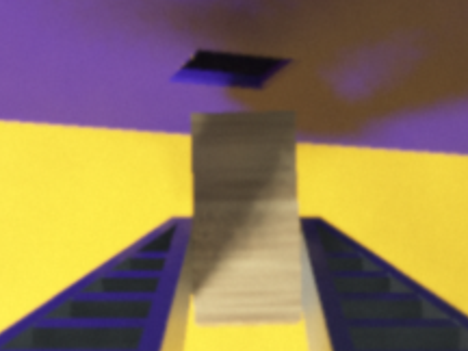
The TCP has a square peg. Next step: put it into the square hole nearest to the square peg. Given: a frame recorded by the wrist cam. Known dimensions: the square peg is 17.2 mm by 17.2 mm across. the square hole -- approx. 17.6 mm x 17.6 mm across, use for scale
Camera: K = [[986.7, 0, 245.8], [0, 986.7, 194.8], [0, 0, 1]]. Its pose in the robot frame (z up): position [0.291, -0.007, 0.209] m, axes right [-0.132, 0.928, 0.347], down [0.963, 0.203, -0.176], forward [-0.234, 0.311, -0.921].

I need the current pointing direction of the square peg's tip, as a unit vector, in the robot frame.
[-0.99, -0.17, 0.01]
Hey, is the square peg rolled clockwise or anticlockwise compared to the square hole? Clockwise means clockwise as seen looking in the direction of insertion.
Anticlockwise
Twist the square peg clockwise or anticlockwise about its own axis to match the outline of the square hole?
Clockwise
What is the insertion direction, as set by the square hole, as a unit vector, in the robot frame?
[-0.99, -0.16, 0.00]
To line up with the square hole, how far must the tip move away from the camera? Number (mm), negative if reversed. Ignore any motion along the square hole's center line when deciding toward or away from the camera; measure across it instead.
4.7
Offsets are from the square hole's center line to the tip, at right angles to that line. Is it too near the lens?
Yes
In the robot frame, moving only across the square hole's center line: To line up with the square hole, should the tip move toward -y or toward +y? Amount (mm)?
0.1 mm +y
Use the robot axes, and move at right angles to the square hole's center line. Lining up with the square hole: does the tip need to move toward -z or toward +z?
-z
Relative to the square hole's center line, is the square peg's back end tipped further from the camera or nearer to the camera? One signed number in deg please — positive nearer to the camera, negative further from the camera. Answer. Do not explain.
-1
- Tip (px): [242, 124]
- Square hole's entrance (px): [233, 71]
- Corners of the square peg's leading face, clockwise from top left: [190, 112], [295, 110], [290, 134], [195, 136]
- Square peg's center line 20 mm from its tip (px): [245, 239]
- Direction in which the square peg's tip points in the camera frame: [-0.03, -0.99, 0.17]
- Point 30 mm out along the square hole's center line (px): [235, 236]
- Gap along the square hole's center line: 11.1 mm
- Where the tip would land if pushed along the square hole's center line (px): [242, 62]
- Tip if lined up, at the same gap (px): [234, 131]
